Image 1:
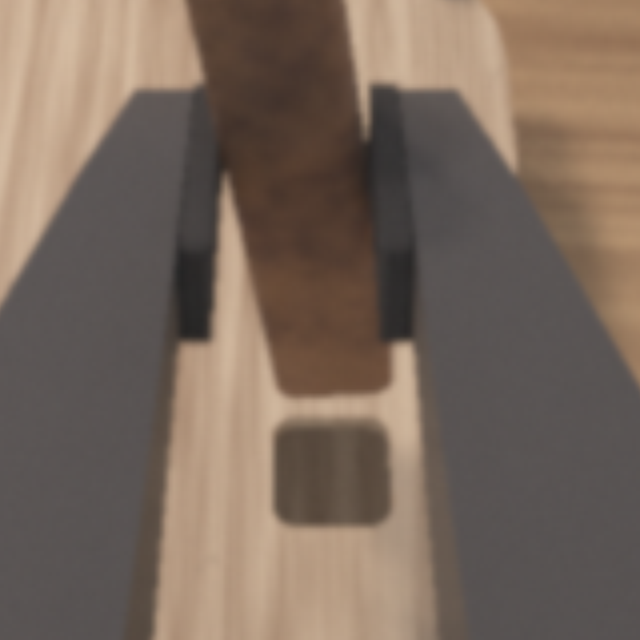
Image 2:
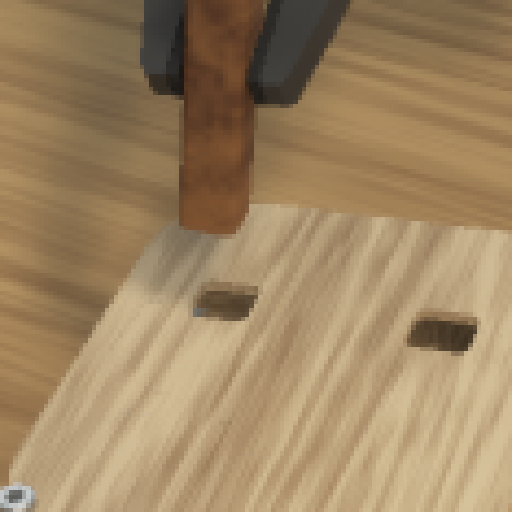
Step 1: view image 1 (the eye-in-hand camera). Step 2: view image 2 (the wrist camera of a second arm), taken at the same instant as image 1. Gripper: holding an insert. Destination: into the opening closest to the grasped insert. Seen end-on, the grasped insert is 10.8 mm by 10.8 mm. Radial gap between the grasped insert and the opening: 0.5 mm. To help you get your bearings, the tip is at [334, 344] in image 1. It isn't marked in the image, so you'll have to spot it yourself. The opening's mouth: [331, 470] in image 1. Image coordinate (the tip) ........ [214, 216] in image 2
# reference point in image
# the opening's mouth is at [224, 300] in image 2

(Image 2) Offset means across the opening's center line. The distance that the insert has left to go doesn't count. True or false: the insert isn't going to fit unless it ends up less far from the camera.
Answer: False

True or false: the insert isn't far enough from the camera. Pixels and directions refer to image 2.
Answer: True

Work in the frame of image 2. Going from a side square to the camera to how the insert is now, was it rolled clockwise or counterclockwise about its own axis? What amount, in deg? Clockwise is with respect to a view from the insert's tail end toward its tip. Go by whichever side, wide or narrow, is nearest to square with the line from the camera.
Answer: Hard to tell from this view: somewhere between 42 degrees clockwise and 11 degrees clockwise. A closer look or another angle would help.

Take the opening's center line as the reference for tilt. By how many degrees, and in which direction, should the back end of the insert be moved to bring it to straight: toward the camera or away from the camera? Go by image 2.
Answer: 2°, away from the camera

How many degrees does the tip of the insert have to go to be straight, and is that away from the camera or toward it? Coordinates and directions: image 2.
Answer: 2°, toward the camera

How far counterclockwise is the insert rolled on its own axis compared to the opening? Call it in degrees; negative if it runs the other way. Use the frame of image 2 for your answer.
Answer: 0

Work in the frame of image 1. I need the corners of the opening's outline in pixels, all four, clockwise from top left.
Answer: [272, 416], [390, 416], [394, 527], [271, 527]

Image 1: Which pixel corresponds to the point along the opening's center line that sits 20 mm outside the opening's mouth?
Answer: [334, 362]

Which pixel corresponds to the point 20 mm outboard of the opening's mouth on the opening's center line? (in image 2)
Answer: [217, 210]

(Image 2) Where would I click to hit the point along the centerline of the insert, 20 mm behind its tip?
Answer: [219, 121]

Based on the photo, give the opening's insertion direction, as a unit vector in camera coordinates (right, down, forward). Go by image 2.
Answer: [0.11, 0.77, 0.63]

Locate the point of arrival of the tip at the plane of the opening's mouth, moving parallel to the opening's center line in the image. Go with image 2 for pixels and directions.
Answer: [221, 306]

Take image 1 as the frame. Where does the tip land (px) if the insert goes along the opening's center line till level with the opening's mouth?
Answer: [331, 452]
